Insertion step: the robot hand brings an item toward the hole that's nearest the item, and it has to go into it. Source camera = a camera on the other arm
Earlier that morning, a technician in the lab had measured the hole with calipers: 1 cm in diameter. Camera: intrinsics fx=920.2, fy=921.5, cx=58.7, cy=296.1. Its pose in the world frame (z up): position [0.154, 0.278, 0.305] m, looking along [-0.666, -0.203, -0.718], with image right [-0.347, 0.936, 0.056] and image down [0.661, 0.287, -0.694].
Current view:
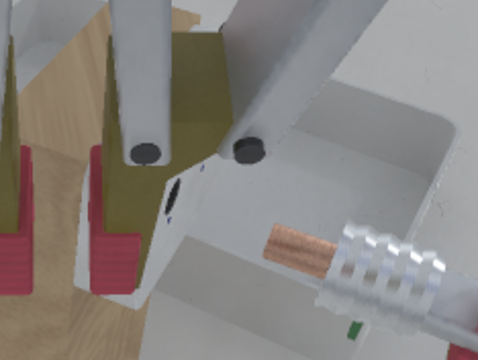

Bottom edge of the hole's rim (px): (166, 214)
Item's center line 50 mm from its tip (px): (464, 310)
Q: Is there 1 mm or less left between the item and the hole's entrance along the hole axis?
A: No
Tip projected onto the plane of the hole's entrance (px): (167, 204)
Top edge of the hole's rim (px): (179, 179)
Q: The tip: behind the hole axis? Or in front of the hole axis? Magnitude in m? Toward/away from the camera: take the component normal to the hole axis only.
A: Can't tell exactly from this view: probably between 0.0070 m in front and 0.0050 m behind. I'd look again from closer, or from another side.
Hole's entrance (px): (172, 197)
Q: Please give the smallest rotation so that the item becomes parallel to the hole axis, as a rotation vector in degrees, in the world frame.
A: [2, 0, -2]
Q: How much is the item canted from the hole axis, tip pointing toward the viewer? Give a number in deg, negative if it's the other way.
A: 3
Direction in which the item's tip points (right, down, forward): [-0.91, -0.36, 0.23]
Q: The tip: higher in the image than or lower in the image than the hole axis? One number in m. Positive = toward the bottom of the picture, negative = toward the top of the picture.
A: 0.0023
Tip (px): (268, 240)
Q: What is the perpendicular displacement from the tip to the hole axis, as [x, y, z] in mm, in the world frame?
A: [-3.7, 0.4, -0.2]
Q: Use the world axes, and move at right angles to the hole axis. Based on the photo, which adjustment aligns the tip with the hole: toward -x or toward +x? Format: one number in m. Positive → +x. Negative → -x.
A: -0.0037
